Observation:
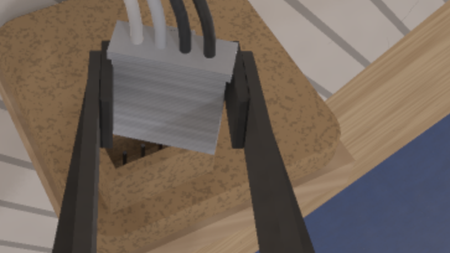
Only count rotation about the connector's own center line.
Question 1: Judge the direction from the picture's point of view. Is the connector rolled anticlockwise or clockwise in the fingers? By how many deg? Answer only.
14° clockwise
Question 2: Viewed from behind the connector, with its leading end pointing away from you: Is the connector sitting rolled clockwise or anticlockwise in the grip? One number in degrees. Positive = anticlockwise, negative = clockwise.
-14
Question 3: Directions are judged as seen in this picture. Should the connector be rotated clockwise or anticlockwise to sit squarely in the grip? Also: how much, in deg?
14° anticlockwise
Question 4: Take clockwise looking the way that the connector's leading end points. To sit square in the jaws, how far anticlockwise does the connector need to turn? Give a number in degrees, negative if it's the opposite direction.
14
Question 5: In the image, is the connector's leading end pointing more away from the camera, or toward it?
away
